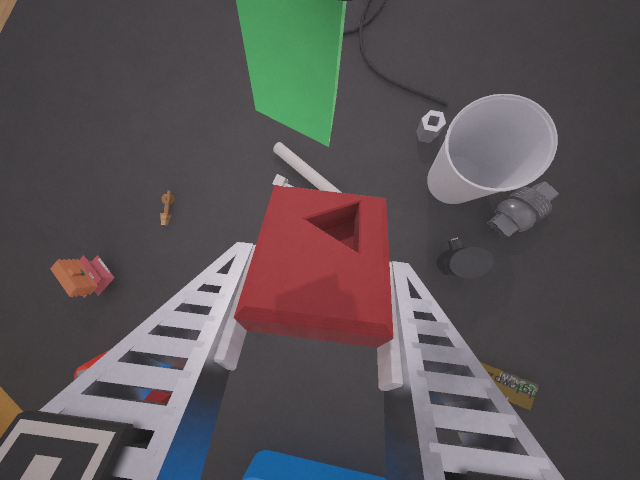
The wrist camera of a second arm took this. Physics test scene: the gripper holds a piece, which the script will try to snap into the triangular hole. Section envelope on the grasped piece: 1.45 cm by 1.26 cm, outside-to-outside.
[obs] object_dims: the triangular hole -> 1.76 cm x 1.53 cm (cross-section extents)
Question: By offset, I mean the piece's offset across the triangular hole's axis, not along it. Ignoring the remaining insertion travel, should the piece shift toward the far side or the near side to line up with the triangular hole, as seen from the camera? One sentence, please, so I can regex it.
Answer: It should shift toward the far side.
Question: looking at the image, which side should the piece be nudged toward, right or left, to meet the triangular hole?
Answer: right
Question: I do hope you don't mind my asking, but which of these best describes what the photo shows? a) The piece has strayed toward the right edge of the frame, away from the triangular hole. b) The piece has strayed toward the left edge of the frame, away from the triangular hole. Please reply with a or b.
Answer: b
